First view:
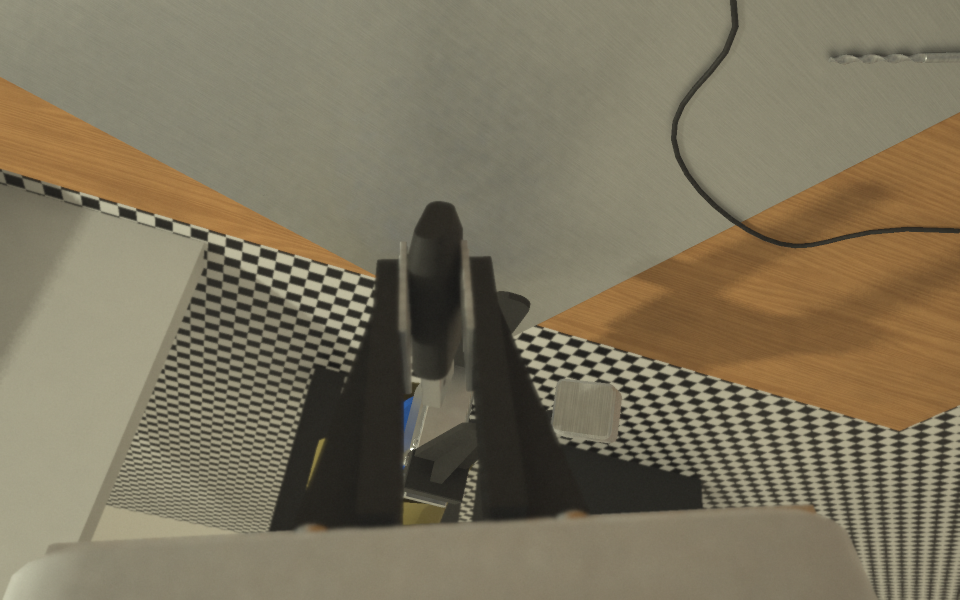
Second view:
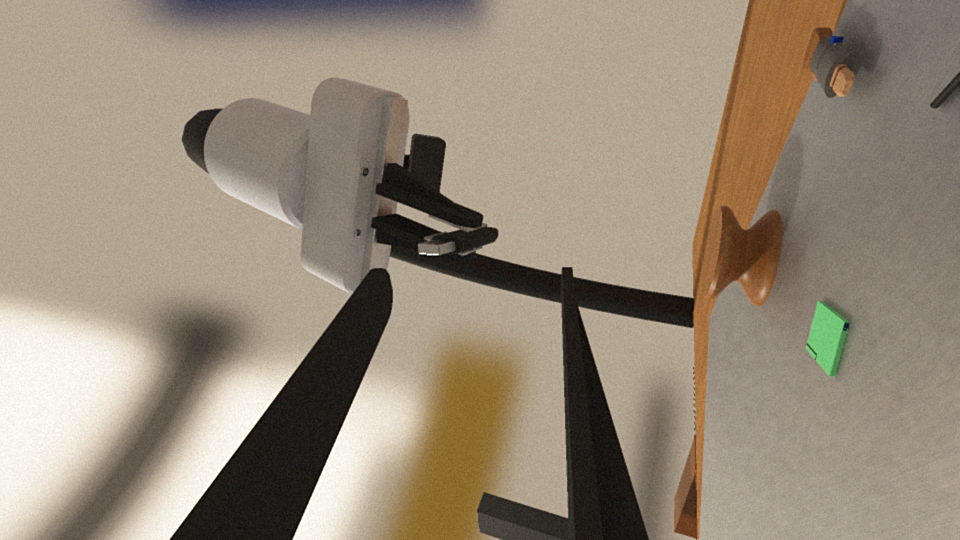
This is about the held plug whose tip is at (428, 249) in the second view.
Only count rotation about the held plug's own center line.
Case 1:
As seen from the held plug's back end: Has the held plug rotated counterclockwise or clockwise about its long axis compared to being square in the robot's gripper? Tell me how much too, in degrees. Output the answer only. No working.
Clockwise, 17.6°

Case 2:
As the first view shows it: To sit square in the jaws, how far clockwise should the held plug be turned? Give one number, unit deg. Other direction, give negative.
-17.6

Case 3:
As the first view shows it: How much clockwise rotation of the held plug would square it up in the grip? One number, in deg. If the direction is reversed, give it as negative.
-17.6

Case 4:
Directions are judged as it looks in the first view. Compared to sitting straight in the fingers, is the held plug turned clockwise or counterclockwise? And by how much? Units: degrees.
Clockwise, 17.6°
